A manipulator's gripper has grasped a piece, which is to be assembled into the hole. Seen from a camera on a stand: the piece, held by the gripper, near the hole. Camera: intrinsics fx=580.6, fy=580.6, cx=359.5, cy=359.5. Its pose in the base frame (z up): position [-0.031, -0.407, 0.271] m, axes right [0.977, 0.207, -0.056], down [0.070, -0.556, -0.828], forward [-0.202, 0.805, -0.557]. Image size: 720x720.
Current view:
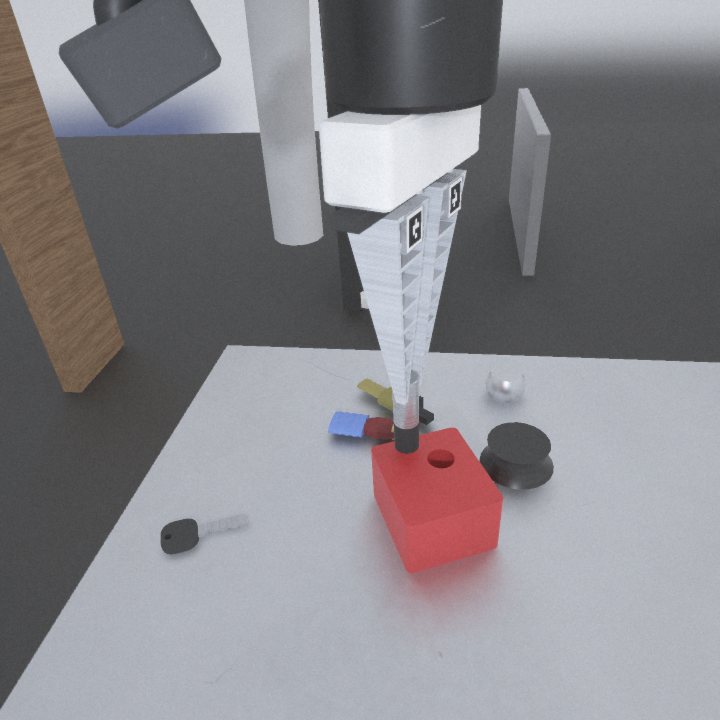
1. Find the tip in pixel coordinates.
(406, 445)
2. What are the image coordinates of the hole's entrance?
(440, 458)
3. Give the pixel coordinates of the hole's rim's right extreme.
(454, 458)
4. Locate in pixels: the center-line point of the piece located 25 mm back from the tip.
(406, 412)
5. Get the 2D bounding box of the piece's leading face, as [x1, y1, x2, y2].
[394, 437, 419, 454]
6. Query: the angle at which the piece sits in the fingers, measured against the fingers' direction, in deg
3°
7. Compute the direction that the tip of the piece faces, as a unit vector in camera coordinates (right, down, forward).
[0.06, 0.82, 0.57]
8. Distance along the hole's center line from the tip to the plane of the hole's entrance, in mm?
3 mm
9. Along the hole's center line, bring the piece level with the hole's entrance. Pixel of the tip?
(406, 449)
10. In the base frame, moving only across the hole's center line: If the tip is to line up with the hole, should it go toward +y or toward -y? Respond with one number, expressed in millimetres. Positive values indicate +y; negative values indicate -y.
-5
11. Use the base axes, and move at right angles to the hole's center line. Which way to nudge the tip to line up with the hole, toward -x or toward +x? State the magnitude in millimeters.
+x, 20 mm
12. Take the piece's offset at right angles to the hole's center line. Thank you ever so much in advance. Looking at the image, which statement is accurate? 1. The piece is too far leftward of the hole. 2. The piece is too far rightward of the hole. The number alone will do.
1
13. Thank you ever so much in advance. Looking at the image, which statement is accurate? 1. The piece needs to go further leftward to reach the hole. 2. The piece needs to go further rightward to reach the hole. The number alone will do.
2
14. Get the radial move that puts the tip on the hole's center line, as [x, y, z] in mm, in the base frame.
[20.1, -4.6, 0.0]
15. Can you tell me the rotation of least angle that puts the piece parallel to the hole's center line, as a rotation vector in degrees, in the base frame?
[-1, 0, 0]
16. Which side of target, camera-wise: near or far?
Far.
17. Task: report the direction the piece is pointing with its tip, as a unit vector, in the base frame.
[0.00, 0.02, -1.00]
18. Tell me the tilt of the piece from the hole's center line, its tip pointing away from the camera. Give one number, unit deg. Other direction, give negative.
1
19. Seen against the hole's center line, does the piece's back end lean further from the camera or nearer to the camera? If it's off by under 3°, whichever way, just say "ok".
ok
